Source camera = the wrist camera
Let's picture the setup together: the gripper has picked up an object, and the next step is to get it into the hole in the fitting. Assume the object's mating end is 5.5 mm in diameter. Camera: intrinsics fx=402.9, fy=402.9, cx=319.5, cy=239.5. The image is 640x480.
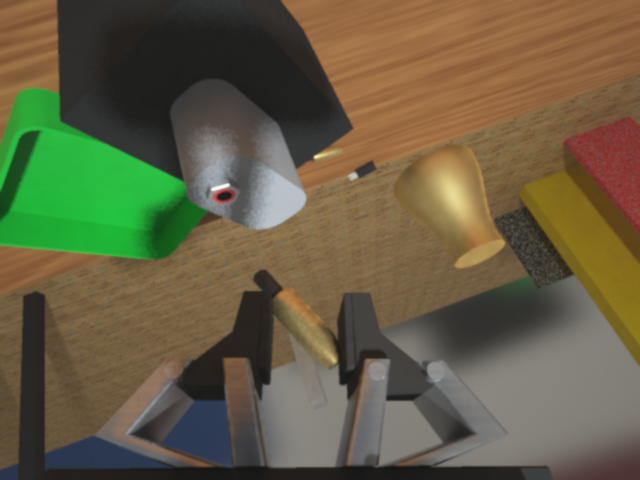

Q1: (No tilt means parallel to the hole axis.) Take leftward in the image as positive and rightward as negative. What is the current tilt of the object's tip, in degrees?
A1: 24°

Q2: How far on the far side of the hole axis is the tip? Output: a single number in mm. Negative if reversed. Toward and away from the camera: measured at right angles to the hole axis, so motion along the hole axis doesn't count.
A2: -3

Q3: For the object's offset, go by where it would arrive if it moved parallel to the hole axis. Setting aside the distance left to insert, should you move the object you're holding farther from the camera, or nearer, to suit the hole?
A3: Farther

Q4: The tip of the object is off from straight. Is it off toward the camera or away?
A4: toward

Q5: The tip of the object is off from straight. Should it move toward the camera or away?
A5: away
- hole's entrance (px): (224, 196)
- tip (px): (258, 273)
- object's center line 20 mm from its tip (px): (299, 319)
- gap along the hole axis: 36 mm
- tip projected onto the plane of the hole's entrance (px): (234, 188)
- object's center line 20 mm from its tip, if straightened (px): (274, 331)
